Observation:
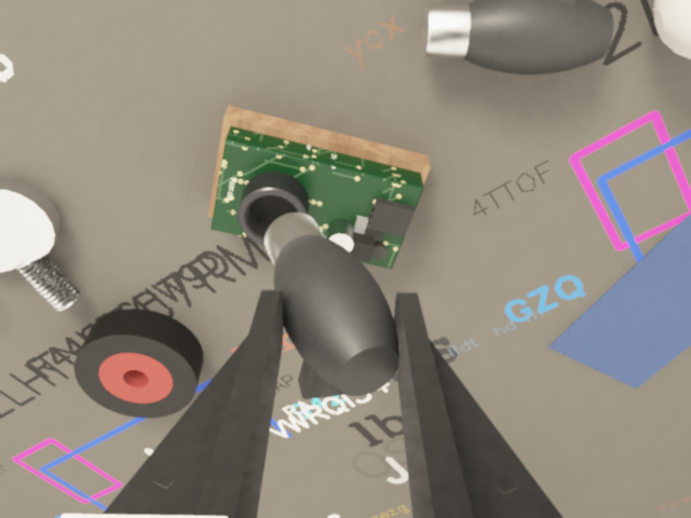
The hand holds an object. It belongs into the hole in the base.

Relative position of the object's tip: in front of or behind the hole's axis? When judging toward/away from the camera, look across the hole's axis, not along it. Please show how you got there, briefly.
Tip at (291, 235), hole at (272, 219)
Gap along the axis ≈ 24.1 mm
Pushed straight in, it lands at (298, 183)
Its miss has a component of 39.9 px toward the viewer
Scale that way ≈ 3.27 px/mm
Offset = 39.9 / 3.27 = 12.2 mm
=> in front

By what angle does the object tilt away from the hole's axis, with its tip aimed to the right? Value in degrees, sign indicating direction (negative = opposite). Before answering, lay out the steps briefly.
Tip at (291, 235)
30 mm back along its center line: (339, 320)
If it were straight, that would be at (278, 326)
The difference has a component of 59.4 px to the right
At about 5.36 px/mm, that's 59.4 / 5.36 = 11.1 mm
Its tail end leans asin(11.1 / 30) = 22° that way, so its tip points to the left
=> -22

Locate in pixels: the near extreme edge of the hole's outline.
(275, 197)

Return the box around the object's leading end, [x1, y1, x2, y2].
[265, 212, 316, 257]

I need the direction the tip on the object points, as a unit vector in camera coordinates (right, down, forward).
[-0.37, -0.56, 0.74]

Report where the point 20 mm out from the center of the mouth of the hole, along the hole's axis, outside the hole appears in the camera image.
(263, 263)

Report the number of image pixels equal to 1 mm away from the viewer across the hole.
3.1
